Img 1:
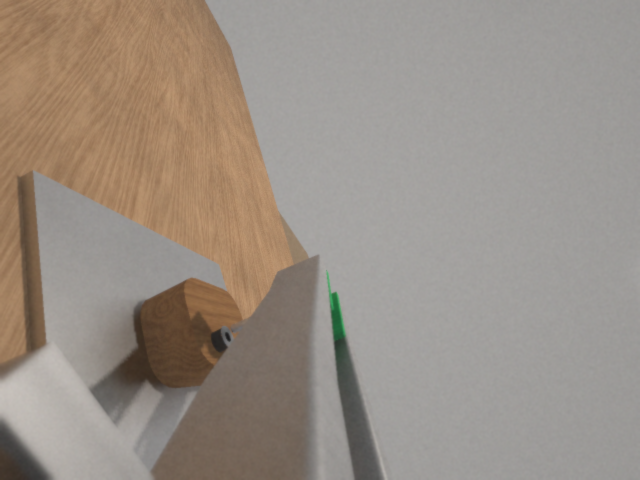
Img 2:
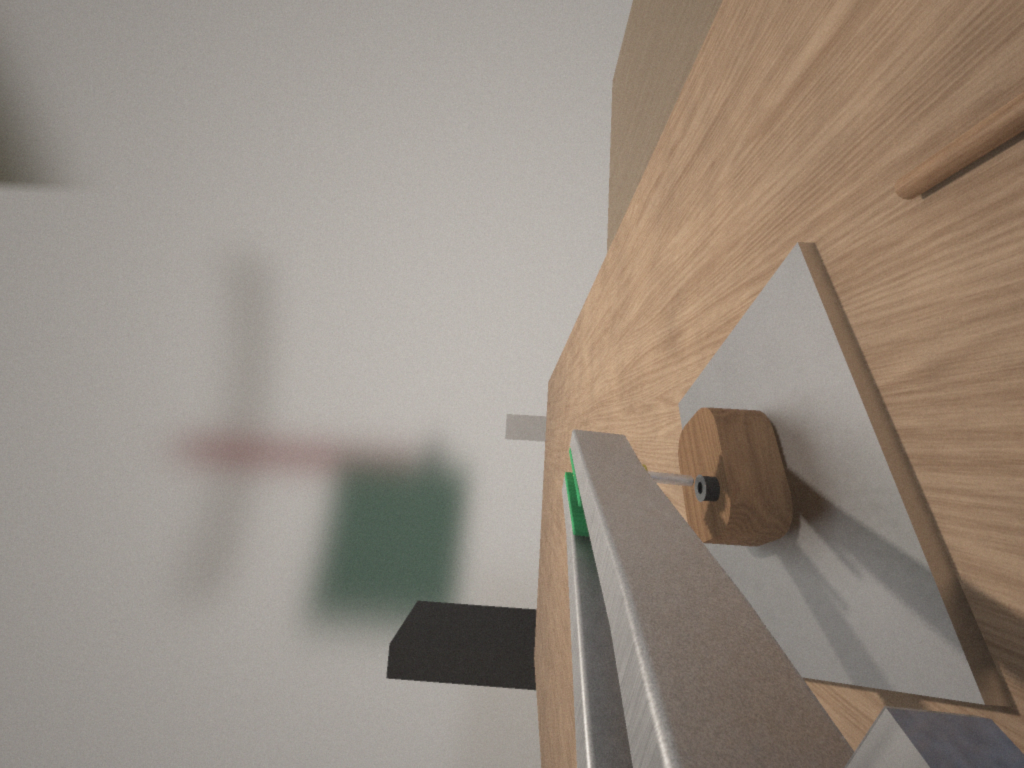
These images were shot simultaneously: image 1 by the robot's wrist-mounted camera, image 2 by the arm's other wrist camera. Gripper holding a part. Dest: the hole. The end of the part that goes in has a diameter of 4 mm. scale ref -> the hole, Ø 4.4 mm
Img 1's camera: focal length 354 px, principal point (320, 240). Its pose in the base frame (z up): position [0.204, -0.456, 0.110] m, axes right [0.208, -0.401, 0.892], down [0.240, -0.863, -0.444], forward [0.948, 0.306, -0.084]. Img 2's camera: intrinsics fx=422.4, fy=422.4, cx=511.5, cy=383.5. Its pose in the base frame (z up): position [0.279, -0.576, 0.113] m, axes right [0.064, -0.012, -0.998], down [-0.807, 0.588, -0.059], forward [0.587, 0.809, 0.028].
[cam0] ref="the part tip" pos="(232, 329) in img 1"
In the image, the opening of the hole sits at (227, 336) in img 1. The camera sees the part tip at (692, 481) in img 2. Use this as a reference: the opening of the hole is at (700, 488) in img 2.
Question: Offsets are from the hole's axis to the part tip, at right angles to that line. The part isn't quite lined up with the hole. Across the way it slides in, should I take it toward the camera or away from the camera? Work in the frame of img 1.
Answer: toward
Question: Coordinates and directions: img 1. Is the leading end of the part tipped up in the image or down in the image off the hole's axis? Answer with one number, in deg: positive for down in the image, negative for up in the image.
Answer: -2
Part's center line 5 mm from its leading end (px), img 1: (242, 325)
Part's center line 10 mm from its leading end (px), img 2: (665, 478)
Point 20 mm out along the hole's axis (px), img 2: (644, 484)
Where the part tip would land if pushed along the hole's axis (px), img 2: (695, 481)
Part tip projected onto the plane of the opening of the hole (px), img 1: (229, 330)
